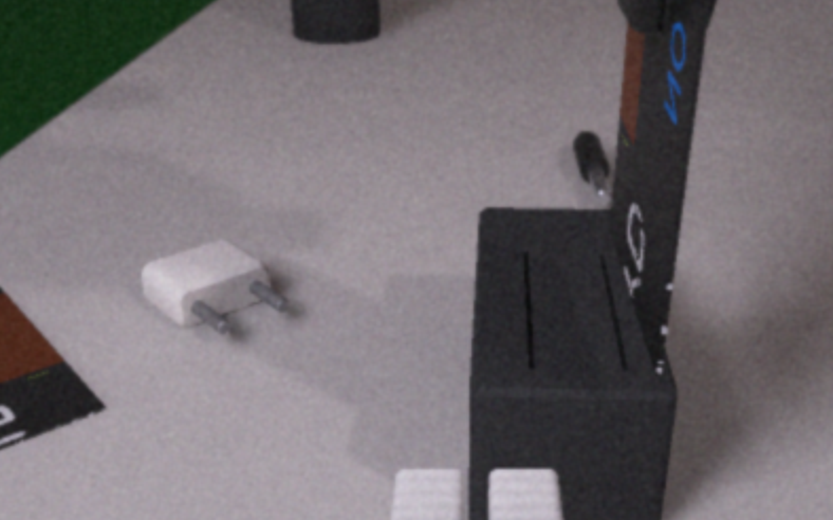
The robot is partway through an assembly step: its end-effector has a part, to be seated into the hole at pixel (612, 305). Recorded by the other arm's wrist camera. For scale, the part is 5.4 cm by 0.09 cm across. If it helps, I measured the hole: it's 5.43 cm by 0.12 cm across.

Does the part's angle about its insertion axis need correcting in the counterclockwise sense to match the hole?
No.
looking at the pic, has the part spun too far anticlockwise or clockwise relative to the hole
anticlockwise
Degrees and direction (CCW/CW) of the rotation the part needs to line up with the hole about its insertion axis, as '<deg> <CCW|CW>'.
4 CW
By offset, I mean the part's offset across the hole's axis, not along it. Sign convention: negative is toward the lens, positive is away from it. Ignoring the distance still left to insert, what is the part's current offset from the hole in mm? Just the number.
-16.2
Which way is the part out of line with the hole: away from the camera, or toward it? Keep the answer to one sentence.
It is out of line toward the camera.
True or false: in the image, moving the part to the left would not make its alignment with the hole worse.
True
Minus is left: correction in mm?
-4.1 mm
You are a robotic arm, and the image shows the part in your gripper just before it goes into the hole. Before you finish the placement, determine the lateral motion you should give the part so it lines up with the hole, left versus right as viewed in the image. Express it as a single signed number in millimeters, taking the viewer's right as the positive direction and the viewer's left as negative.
-4.1 mm
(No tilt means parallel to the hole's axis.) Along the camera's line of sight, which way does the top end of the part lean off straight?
Toward the camera
